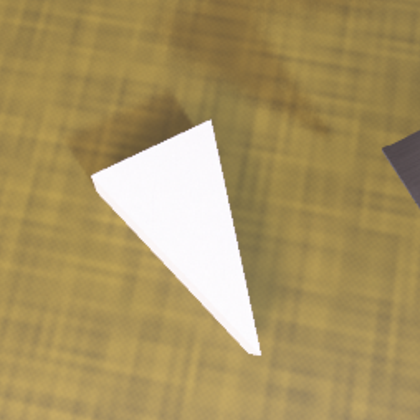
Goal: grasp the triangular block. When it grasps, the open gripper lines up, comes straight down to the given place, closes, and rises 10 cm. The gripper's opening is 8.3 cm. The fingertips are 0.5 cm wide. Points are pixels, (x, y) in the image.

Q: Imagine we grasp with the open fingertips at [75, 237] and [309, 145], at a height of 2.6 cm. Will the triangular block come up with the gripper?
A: No.
